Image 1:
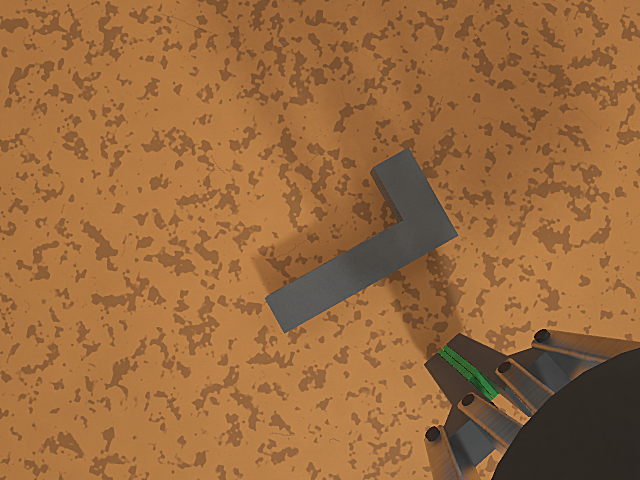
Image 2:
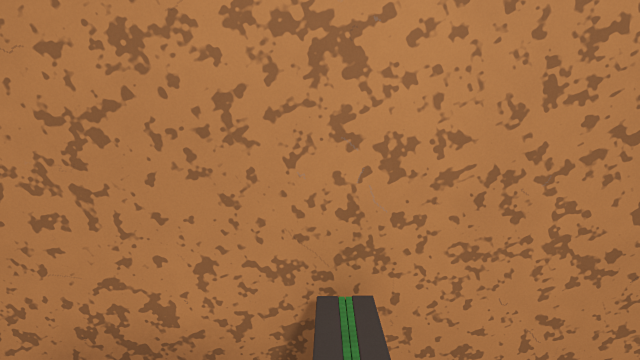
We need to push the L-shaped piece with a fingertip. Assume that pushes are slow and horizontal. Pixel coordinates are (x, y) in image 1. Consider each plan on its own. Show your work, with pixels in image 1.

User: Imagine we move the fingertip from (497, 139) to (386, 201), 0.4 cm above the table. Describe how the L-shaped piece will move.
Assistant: Center of mass: (370, 247)
Looking along the push, its line passes 1.4 cm right of the center of mass.
Pushing on the right turns it counterclockwise.
Answer: It slides, and turns counterclockwise by about 15° (seen from above).

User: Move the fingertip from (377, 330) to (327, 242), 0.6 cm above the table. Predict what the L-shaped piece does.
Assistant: Center of mass: (370, 247)
Looking along the push, its line passes 1.5 cm left of the center of mass.
Pushing on the left turns it clockwise.
Answer: It slides, and turns clockwise by about 30° (seen from above).

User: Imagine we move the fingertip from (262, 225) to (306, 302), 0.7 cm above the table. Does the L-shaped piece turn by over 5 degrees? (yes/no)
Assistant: Center of mass: (370, 247)
Looking along the push, its line passes 3.6 cm right of the center of mass.
Pushing on the right turns it counterclockwise.
Answer: yes

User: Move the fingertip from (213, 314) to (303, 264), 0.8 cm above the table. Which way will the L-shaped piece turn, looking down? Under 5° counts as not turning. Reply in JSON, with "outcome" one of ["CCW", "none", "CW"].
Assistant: Center of mass: (370, 247)
Looking along the push, its line passes 0.8 cm left of the center of mass.
The fingertip meets that side 66° from head-on, so it slides along it, and the force ends up near the center of mass.
Answer: {"outcome": "none"}

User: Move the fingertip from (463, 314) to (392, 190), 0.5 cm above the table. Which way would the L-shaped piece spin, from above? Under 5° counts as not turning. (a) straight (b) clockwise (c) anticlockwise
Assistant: Center of mass: (370, 247)
Looking along the push, its line passes 2.1 cm right of the center of mass.
Pushing on the right turns it counterclockwise.
Answer: c

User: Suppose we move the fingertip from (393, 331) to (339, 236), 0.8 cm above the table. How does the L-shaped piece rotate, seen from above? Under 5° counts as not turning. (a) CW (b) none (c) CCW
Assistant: Center of mass: (370, 247)
Looking along the push, its line passes 0.9 cm left of the center of mass.
Pushing on the left turns it clockwise.
Answer: a
